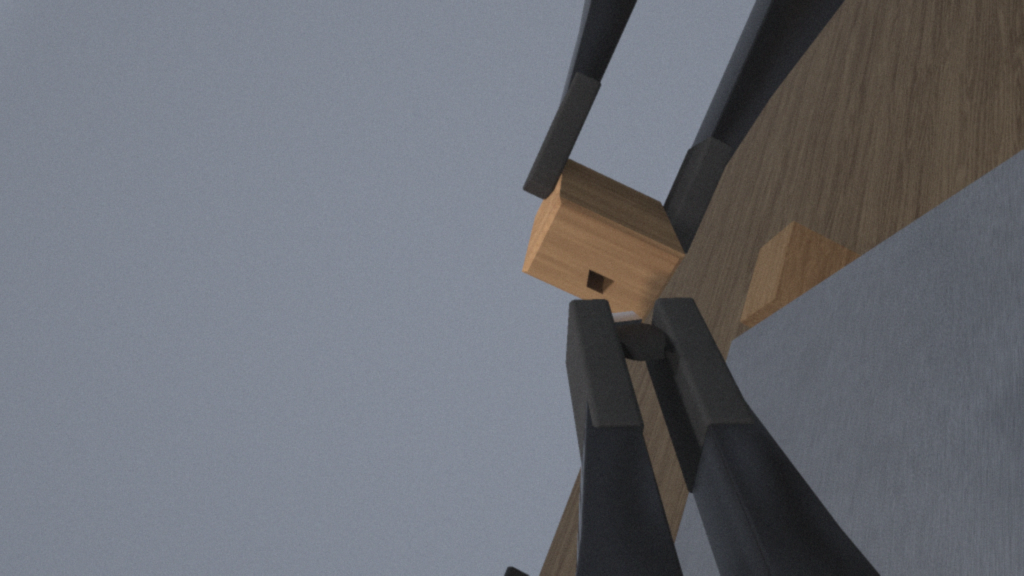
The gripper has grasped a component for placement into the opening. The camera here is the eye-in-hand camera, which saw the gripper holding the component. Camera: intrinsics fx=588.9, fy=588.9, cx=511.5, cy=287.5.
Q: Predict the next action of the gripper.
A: Tilt the component's back end 8 deg left and 15 deg away from the camera, pivoting on its tip. Turn it 32 deg clockwise, as seen from its back end. Shift the component 4.1 mm left and 3.0 mm toward the camera. Then guide it straight in.
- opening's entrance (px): (598, 283)
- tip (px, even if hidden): (617, 320)
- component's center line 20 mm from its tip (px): (633, 336)
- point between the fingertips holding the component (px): (627, 332)
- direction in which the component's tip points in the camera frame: [0.00, -0.13, 0.99]
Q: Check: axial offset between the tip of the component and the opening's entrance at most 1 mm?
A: no
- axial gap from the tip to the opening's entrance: 18.9 mm
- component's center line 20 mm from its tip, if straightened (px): (622, 358)
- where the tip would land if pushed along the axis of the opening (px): (614, 291)
